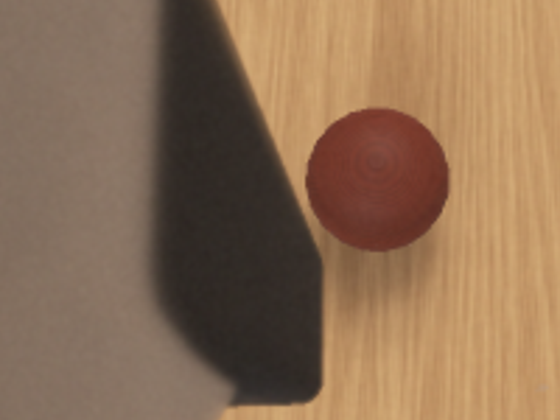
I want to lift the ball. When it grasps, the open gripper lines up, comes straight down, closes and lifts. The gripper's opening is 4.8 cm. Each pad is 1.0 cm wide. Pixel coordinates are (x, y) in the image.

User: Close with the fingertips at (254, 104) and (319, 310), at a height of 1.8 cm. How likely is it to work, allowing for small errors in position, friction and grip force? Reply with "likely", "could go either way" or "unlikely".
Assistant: unlikely
